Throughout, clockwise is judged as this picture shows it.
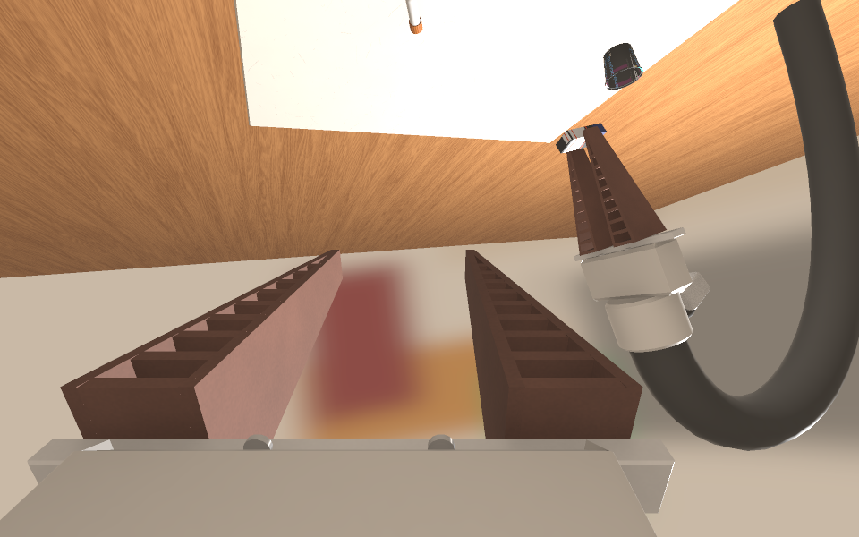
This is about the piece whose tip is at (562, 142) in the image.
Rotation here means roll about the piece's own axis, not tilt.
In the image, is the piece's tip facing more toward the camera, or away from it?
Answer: Toward

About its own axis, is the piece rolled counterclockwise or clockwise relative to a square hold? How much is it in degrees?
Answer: Counterclockwise, 15°
